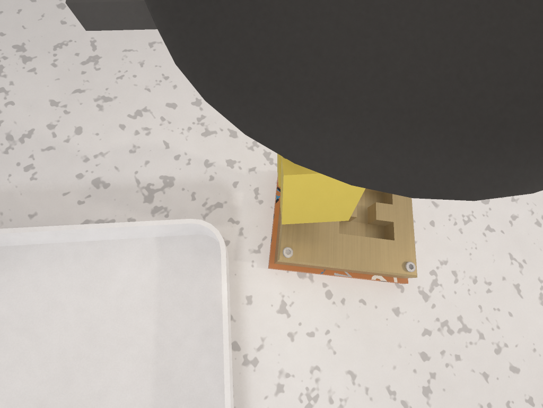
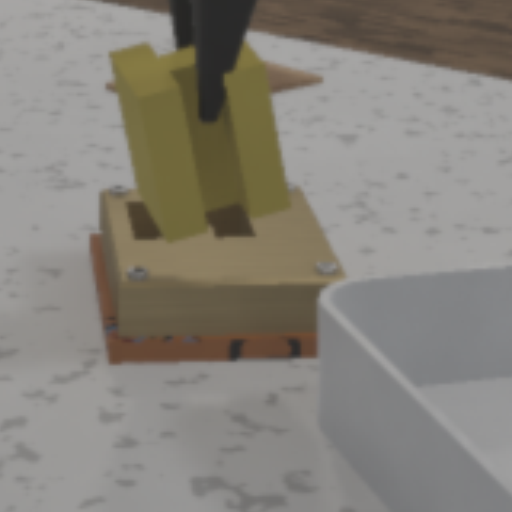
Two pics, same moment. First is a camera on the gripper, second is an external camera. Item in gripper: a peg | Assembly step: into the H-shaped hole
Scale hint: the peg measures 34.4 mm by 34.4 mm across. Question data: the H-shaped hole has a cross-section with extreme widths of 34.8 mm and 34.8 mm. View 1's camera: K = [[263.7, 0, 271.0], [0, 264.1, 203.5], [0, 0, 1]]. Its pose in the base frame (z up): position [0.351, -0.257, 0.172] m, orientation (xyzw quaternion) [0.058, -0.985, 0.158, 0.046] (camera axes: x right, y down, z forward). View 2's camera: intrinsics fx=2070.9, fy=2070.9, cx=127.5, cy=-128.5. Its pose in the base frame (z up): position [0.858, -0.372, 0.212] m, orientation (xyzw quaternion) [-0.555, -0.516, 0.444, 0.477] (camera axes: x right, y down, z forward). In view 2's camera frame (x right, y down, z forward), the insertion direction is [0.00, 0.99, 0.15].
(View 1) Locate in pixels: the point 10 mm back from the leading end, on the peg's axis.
(313, 183)

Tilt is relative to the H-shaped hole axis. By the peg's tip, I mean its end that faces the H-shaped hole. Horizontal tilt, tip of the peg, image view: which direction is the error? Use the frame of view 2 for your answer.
Right

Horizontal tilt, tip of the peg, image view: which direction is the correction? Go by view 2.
Left

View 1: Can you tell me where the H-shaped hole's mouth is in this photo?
(366, 209)

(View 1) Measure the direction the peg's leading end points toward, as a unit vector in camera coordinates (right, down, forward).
[0.02, 0.50, 0.87]

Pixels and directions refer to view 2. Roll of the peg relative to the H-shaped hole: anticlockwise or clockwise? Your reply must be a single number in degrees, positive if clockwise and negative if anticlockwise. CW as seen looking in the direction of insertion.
-8

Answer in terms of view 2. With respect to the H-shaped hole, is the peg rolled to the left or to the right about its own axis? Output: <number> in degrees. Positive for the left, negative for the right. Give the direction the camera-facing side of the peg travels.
-8

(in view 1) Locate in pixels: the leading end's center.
(310, 194)

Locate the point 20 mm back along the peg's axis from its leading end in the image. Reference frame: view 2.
(199, 133)

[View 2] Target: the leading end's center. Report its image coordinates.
(212, 199)

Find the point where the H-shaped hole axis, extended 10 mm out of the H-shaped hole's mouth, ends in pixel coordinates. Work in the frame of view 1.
(374, 204)

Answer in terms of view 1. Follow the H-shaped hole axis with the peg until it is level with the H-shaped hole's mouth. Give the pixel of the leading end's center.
(303, 204)

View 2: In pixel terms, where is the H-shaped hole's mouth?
(189, 218)

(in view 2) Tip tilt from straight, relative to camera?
10° away from the camera.

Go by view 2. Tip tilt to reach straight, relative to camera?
10° toward the camera.

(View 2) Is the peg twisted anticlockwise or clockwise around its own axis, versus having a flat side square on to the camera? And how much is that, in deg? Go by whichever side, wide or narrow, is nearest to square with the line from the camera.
anticlockwise, 11°

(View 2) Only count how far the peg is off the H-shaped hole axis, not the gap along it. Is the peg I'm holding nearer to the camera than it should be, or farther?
It's nearer than it should be.

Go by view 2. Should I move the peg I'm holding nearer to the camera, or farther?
I should move it farther.

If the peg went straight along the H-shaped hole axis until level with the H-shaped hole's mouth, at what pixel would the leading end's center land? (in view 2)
(212, 265)

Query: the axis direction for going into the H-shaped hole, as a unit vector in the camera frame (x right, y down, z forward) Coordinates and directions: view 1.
[-0.11, 0.31, 0.95]
